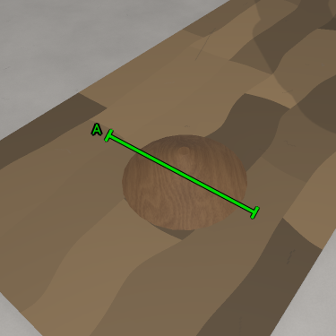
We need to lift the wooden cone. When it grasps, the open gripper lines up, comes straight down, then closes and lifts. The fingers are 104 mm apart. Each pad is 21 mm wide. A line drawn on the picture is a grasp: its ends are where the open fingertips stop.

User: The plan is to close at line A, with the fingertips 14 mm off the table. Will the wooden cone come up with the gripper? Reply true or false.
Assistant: false
